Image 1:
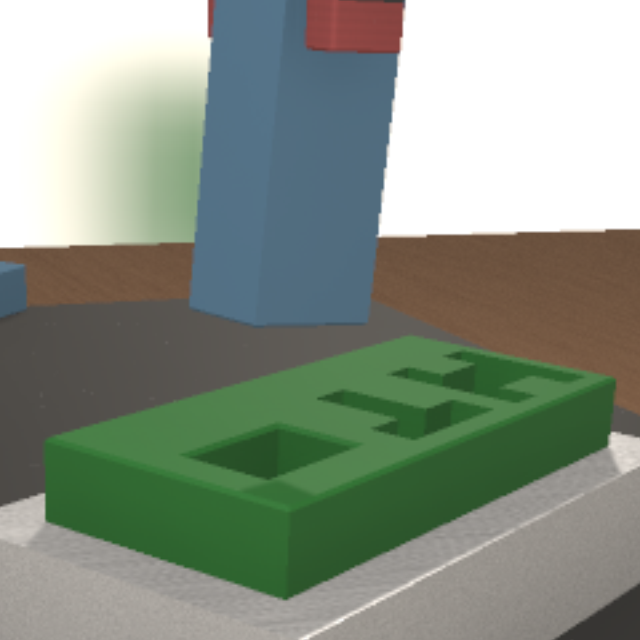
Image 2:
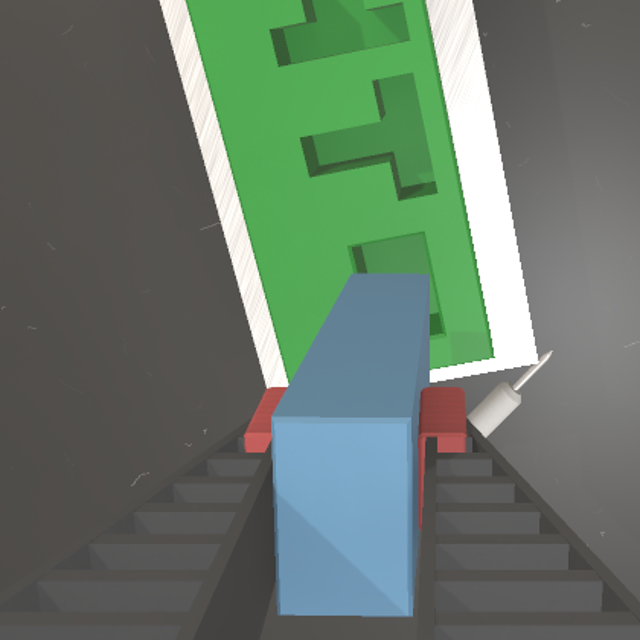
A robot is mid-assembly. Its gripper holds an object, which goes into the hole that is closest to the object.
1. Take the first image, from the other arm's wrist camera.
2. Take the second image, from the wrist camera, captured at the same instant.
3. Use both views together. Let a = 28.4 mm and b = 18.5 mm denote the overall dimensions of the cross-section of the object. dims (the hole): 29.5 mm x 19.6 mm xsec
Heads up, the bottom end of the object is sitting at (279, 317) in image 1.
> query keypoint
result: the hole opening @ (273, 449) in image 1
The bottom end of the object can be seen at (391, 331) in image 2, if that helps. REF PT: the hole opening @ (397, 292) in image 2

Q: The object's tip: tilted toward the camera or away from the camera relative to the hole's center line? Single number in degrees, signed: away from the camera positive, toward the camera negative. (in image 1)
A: -4
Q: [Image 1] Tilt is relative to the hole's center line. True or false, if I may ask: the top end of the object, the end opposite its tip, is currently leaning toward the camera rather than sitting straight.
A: False
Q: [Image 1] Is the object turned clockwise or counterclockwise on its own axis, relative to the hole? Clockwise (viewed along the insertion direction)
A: clockwise
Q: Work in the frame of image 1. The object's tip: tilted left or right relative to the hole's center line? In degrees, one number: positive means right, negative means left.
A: -3
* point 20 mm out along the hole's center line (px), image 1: (277, 347)
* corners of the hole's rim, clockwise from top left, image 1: (184, 454), (279, 424), (358, 444), (267, 477)
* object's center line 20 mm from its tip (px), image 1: (290, 208)
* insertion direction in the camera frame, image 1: [-0.06, 0.93, 0.36]
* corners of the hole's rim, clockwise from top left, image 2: (351, 248), (422, 234), (443, 334), (374, 347)
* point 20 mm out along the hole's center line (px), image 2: (392, 322)
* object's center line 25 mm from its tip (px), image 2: (380, 372)
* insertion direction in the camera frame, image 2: [0.00, -0.22, 0.98]
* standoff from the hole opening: 26 mm
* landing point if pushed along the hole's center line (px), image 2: (397, 291)
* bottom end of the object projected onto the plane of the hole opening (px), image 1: (274, 449)
